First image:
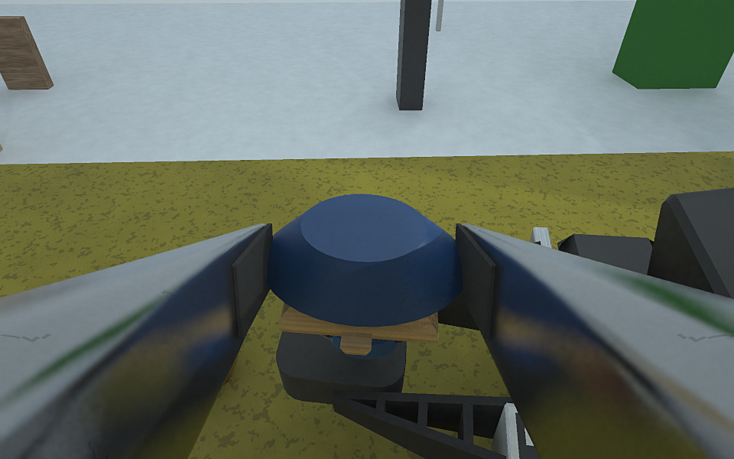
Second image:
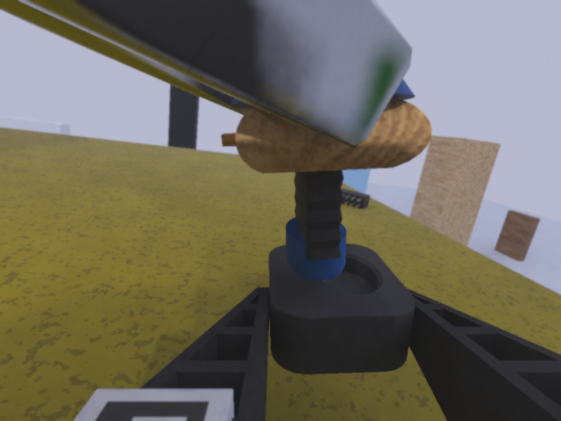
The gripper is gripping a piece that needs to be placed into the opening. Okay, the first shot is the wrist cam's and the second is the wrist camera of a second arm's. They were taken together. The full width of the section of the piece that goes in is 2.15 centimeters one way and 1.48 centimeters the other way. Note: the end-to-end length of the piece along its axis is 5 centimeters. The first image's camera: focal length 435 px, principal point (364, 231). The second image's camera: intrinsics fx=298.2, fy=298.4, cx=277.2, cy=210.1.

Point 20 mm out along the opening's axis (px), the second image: (353, 205)
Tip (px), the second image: (314, 260)
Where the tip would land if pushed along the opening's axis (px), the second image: (313, 285)
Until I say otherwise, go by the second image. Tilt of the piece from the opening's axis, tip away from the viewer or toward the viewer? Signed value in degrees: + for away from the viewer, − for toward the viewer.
0
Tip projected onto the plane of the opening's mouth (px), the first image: (364, 350)
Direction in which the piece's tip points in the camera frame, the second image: [0.03, 0.96, 0.29]
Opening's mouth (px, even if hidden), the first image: (346, 318)
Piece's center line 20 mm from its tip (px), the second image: (315, 184)
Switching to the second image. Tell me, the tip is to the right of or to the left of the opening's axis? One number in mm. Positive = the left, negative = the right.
9.1
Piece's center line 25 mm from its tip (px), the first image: (364, 291)
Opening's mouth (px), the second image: (347, 270)
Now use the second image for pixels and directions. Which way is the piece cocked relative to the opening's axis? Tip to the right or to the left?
Right
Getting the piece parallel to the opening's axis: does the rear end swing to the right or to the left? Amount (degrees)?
2 degrees right
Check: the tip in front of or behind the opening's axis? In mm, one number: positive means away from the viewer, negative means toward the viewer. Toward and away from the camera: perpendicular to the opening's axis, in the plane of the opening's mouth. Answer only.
-10.2
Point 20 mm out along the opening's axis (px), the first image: (343, 281)
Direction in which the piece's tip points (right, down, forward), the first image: [0.01, 0.68, 0.73]
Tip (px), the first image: (364, 338)
